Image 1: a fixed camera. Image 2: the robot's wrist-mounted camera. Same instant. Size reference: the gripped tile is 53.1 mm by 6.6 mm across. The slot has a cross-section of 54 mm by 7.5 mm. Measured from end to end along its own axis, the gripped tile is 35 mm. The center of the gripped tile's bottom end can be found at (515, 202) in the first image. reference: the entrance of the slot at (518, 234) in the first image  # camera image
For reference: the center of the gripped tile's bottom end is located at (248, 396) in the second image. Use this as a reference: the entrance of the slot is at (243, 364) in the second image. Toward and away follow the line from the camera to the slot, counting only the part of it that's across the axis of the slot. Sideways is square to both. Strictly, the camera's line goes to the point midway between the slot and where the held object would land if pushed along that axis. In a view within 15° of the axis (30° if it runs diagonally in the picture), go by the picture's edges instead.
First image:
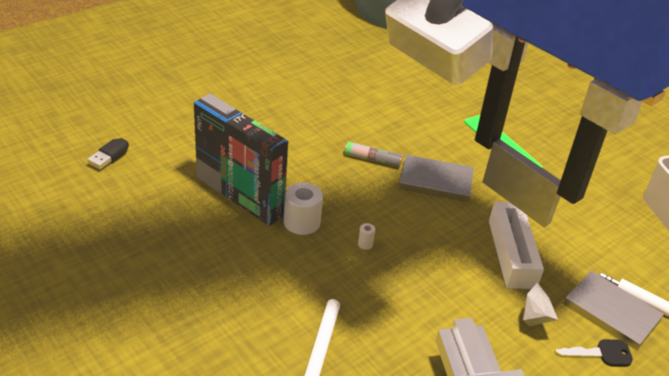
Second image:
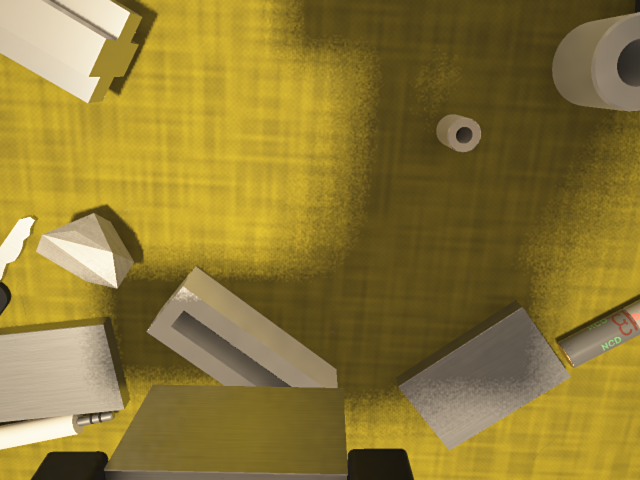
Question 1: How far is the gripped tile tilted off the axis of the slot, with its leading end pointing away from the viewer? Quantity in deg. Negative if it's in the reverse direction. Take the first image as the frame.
+1
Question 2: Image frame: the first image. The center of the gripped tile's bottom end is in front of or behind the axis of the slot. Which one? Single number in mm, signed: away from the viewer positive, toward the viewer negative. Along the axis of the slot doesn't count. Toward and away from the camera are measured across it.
-3.7
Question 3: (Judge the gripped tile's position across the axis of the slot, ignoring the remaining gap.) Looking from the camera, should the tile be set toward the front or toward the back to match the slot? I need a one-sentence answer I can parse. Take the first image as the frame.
It should be set toward the back.
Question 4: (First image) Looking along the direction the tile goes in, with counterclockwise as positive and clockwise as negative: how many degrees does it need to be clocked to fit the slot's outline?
-39°
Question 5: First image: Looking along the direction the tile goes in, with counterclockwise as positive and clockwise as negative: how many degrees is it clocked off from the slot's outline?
39°
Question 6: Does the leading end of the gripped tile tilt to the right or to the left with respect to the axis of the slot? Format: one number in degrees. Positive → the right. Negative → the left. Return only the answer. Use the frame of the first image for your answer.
-1
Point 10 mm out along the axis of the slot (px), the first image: (521, 224)
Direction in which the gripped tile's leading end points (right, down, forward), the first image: [-0.08, 0.74, 0.67]
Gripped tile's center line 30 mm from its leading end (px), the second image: (230, 469)
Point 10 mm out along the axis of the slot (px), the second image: (239, 381)
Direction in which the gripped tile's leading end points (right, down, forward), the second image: [0.01, -0.28, 0.96]
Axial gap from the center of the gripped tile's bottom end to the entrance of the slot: 29.3 mm
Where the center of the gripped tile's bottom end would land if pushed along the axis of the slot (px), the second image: (258, 346)
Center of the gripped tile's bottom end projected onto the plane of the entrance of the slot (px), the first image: (505, 234)
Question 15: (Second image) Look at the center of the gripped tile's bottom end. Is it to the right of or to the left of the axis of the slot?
Right
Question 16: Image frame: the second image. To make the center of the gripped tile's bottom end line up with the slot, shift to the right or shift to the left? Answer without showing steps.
Left
